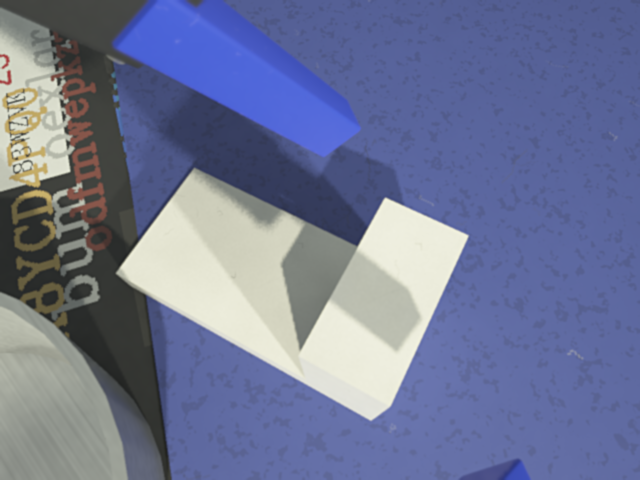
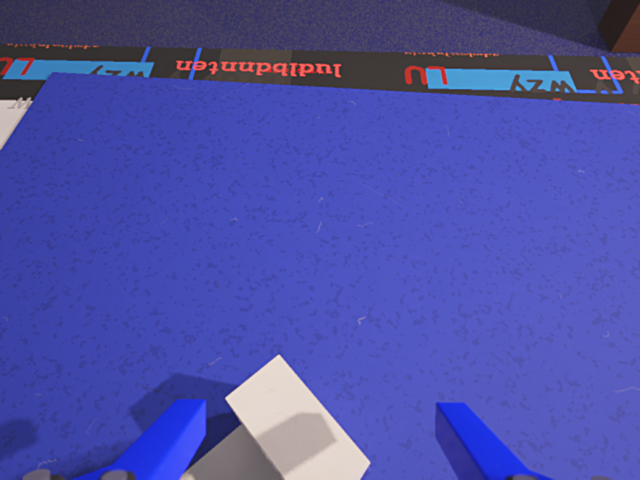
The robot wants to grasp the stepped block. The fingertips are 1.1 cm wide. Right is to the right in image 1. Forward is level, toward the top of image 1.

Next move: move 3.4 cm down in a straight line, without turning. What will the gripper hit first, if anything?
Nothing
